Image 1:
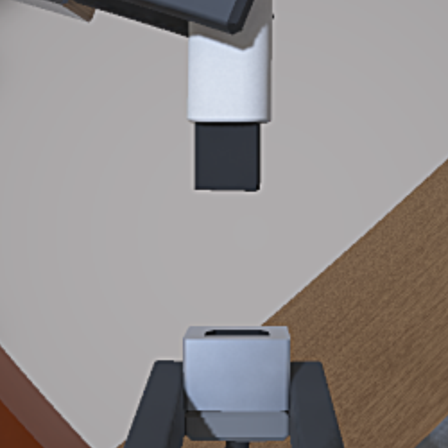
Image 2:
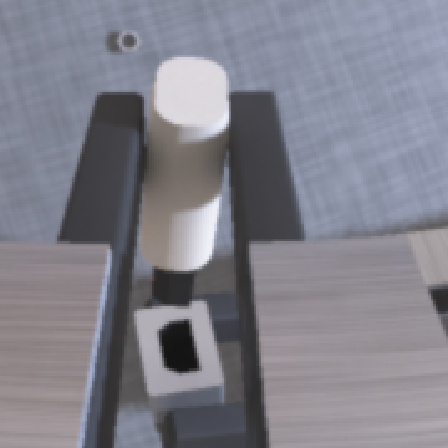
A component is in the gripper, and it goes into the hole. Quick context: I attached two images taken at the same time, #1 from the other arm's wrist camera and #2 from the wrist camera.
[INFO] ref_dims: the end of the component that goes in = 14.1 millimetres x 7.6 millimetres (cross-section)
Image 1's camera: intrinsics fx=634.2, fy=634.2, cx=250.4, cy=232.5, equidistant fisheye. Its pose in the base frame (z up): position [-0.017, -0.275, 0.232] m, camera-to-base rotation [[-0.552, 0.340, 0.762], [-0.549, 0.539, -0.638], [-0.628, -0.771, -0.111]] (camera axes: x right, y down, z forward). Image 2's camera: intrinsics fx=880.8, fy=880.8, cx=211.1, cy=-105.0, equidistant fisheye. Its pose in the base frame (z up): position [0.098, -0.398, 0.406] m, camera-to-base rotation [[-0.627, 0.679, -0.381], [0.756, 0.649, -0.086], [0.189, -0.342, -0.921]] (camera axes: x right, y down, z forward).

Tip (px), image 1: [228, 189]
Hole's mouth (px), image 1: [237, 332]
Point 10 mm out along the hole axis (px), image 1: [237, 289]
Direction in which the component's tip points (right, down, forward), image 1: [-0.01, 0.99, 0.15]
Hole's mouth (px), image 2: [177, 346]
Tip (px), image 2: [171, 278]
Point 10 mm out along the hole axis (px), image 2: [175, 325]
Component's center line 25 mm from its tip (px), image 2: [179, 200]
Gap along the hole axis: 32.6 mm
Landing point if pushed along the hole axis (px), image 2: [179, 353]
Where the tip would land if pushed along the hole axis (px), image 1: [229, 332]
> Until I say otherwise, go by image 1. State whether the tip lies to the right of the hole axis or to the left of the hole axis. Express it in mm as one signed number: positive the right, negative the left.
-1.9
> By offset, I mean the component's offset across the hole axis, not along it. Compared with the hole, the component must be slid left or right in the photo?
Right
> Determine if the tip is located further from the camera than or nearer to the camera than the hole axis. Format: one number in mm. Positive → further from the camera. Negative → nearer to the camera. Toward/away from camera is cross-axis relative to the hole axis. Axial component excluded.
-0.1
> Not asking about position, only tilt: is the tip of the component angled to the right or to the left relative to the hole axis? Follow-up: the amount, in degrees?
1° left
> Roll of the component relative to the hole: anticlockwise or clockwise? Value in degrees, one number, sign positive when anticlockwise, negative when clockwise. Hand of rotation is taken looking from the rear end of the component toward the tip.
-11
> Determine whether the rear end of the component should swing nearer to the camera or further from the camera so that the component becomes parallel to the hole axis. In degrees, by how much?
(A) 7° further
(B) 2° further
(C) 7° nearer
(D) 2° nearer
A
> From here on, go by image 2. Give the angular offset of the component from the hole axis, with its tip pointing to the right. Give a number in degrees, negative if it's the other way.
-7
